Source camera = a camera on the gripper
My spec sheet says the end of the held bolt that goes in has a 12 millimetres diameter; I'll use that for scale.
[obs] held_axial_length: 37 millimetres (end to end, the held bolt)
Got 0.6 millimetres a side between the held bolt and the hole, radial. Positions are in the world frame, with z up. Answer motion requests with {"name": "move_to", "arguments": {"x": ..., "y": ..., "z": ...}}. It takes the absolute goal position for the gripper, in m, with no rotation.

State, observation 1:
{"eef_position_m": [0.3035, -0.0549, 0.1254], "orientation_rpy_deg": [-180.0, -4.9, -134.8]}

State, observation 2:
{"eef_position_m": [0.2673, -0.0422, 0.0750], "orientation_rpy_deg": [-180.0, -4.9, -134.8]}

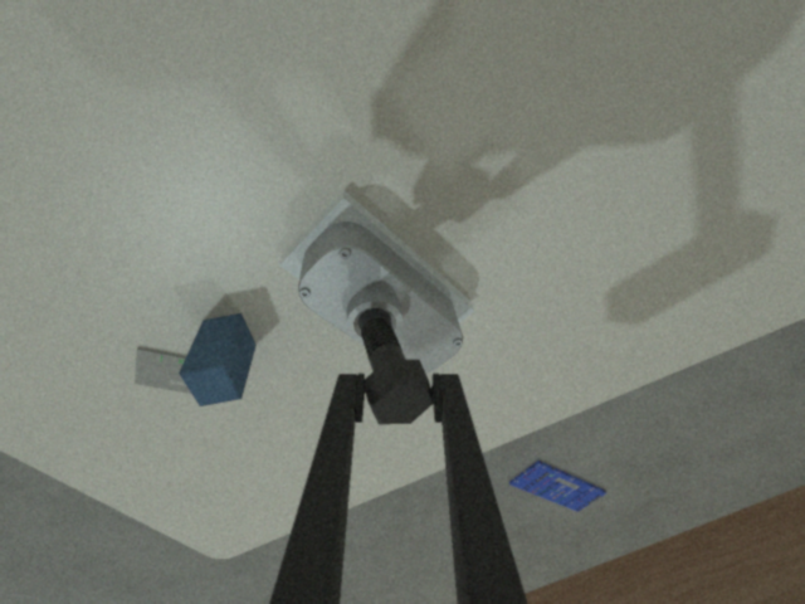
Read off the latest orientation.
[-180.0, -4.9, -134.8]
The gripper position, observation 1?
[0.3035, -0.0549, 0.1254]
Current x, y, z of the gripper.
[0.2673, -0.0422, 0.0750]
